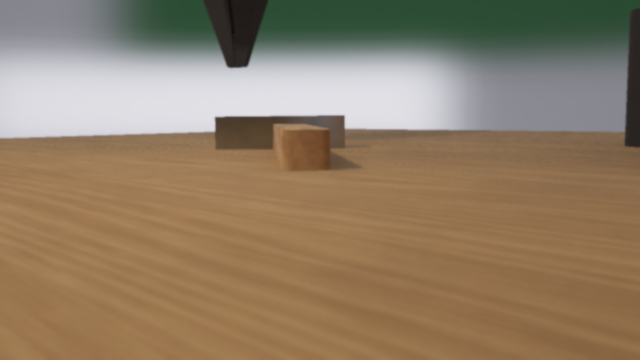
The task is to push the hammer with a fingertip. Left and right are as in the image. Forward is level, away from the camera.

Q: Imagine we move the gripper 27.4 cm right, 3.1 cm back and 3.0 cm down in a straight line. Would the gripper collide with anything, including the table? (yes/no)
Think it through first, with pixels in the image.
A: Path of the gripper's tip: (237, 67) to (587, 100)
Height above the table: 6.3 cm to 3.2 cm
Nothing is in the way.
Answer: no
